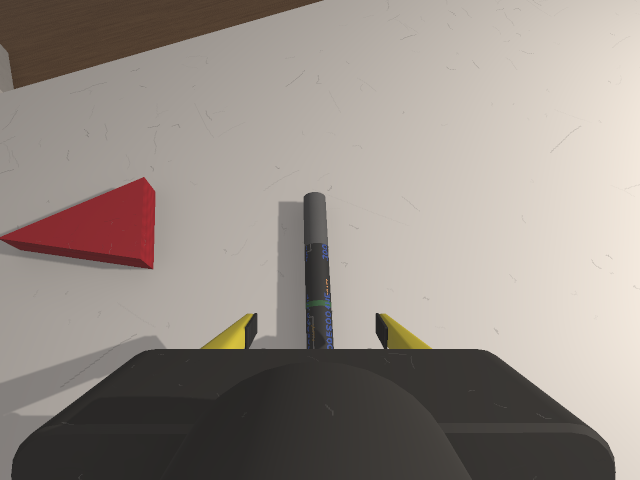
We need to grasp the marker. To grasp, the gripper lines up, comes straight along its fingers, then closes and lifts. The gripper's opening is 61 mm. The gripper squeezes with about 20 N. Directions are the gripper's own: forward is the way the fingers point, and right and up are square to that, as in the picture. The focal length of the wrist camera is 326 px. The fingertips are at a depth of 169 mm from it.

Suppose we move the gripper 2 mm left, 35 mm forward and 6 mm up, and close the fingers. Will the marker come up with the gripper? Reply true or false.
true

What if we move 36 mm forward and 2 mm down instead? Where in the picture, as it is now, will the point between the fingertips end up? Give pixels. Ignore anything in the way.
(316, 307)

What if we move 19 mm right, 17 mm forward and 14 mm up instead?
(350, 288)

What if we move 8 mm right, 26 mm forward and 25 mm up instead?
(330, 266)

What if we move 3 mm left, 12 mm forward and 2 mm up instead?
(311, 312)
